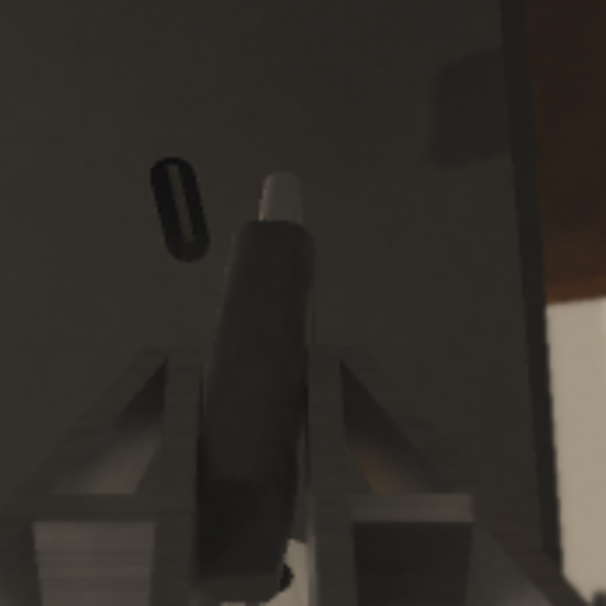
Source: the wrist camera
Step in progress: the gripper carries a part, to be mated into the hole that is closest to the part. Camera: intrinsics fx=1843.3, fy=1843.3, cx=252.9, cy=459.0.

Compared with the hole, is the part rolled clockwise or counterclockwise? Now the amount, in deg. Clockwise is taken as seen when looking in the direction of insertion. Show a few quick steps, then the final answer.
Across its tip, its midline runs from (264, 220) to (302, 222)
Matched to the hole, that would run from (264, 222) to (302, 219)
So it's rolled about 9° clockwise
Answer: Clockwise, 9°
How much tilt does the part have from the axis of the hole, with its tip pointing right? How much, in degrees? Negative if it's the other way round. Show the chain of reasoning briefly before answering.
Tip at (283, 221)
20 mm back along its center line: (253, 435)
If it were straight, that would be at (287, 431)
The difference has a component of 33.7 px left
At about 17.52 px/mm, that's 33.7 / 17.52 = 1.9 mm
Its back end leans asin(1.9 / 20) = 5° that way, so its tip points right
Answer: +5
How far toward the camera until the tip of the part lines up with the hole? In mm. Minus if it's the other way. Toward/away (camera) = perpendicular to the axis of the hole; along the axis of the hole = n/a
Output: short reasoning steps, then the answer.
Tip at (283, 221), hole at (180, 210)
Gap along the axis ≈ 6.5 mm
Pushed straight in, it lands at (282, 164)
Its miss has a component of 48.5 px toward the camera
Scale that way ≈ 12.12 px/mm
Offset = 48.5 / 12.12 = 4.0 mm
Answer: -4.0
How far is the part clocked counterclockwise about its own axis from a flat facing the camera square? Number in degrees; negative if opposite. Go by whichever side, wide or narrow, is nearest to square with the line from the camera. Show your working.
Across its tip, its midline runs from (264, 220) to (302, 222)
Square to the camera, that would run from (264, 218) to (302, 223)
So it's rolled about 6° counterclockwise
Answer: +6
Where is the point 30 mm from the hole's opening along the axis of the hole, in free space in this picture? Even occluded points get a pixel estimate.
(165, 523)
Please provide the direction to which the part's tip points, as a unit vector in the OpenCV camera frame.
[0.10, -0.70, 0.70]
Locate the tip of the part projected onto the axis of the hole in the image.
(177, 268)
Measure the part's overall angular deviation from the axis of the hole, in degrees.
6°
